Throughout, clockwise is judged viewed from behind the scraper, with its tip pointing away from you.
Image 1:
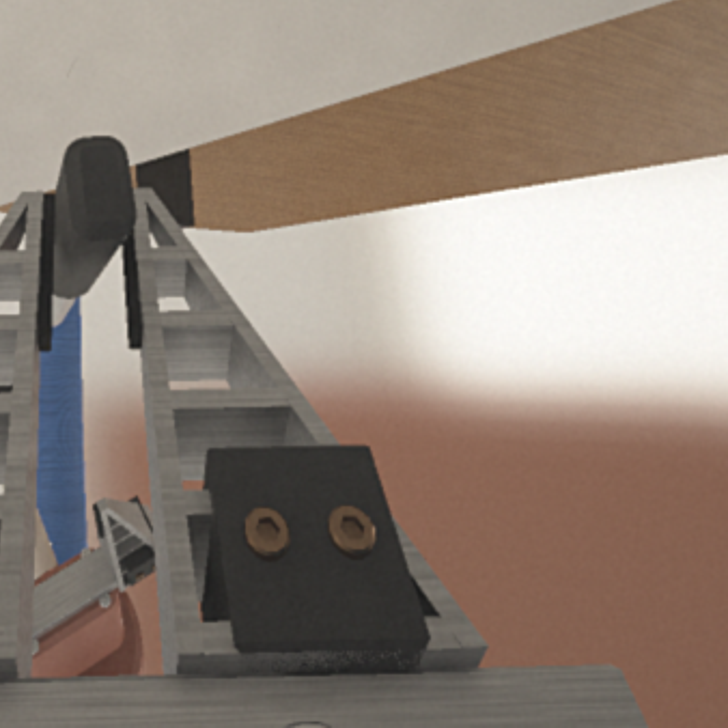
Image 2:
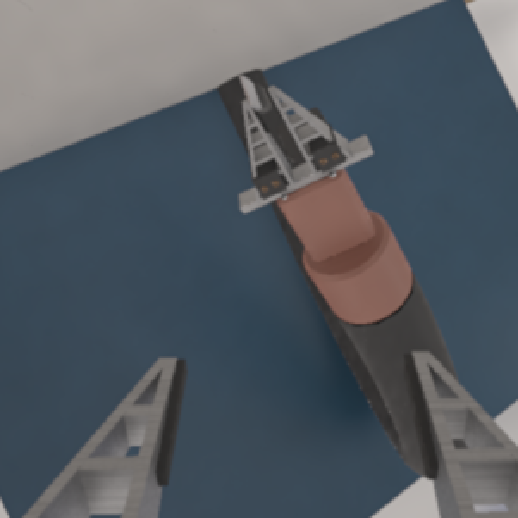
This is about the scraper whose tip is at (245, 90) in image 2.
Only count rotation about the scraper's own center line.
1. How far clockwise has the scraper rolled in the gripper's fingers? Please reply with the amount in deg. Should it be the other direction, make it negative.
-6.0
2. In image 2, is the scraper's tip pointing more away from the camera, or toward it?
Toward
